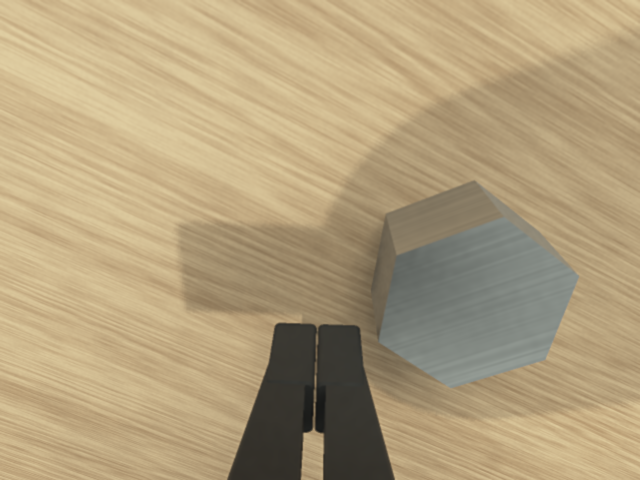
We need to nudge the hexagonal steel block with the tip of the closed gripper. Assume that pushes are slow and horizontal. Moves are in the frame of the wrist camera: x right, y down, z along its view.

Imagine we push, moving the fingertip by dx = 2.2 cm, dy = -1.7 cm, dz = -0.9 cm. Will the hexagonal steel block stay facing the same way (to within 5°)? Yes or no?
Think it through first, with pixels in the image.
The push goes from (316, 346) to (424, 271).
In the image, it goes mostly right.
The center of mass is at (462, 284).
The push's line passes above the center of mass.
Pushing right, above the center of mass, turns it clockwise.
Answer: No
